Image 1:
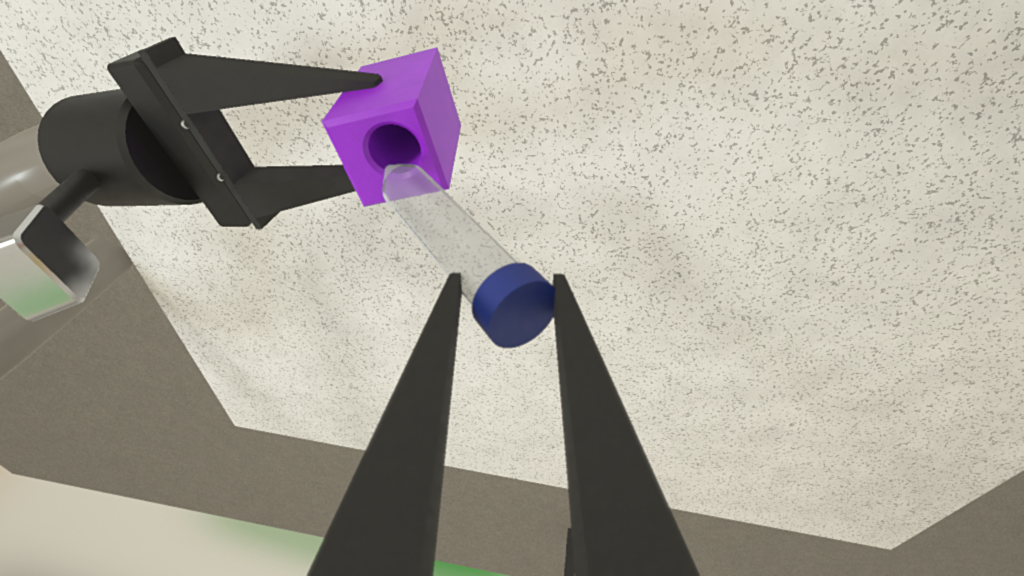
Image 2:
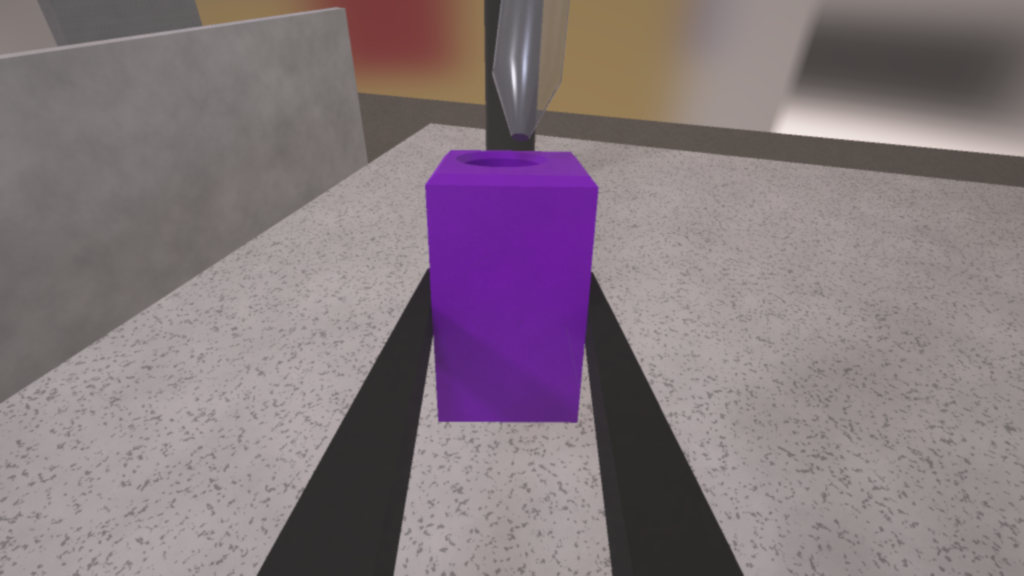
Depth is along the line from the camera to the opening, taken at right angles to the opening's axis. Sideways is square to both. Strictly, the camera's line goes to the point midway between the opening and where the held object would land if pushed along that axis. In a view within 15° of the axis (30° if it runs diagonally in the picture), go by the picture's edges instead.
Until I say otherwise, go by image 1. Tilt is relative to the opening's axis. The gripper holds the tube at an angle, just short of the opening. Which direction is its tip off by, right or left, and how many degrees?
Left, 27 degrees
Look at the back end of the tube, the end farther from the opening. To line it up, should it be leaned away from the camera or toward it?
Away
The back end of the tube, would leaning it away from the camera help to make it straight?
Yes
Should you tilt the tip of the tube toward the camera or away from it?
toward
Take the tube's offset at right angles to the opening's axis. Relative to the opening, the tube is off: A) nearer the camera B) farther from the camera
B
